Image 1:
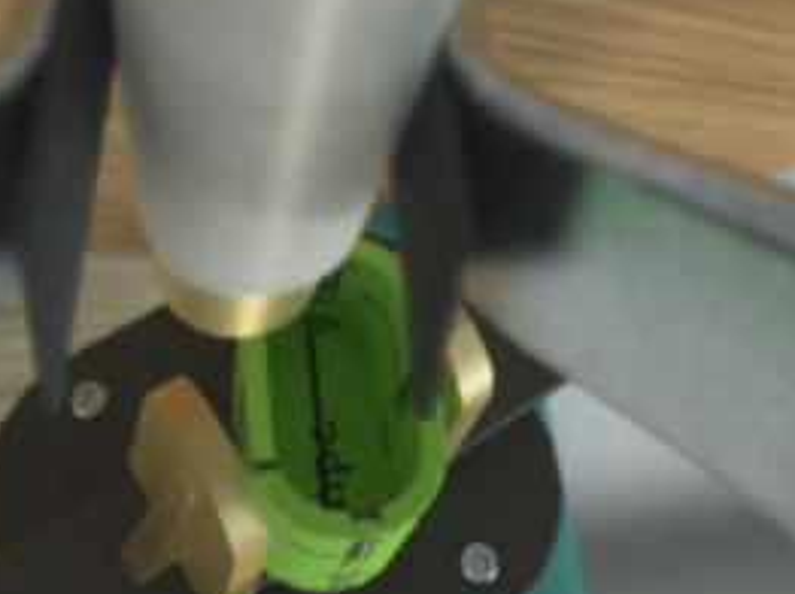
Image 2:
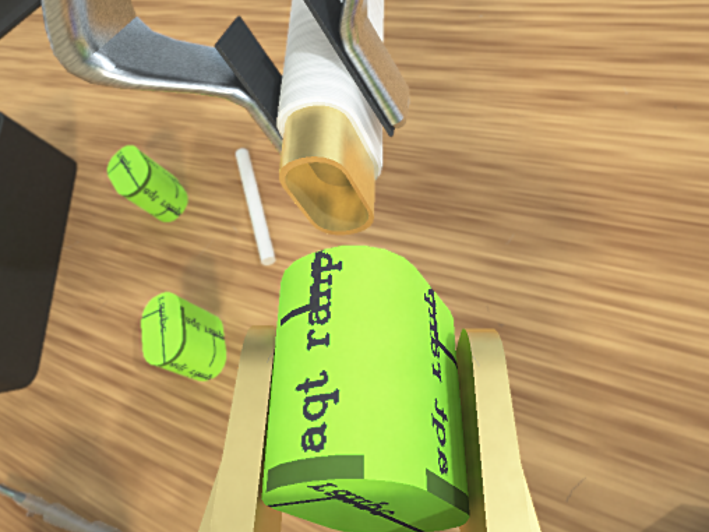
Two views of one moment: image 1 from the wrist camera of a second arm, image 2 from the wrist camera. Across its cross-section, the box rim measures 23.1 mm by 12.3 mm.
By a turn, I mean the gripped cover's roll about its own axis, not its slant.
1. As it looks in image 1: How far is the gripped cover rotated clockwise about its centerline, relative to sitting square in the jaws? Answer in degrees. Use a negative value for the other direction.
27.2

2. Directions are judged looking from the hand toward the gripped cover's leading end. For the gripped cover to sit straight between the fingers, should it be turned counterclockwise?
No

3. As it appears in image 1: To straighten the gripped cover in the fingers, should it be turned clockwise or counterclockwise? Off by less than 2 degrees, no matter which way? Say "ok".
Counterclockwise

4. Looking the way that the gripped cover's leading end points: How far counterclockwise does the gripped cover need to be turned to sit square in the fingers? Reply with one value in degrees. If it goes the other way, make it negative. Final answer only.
-27.2
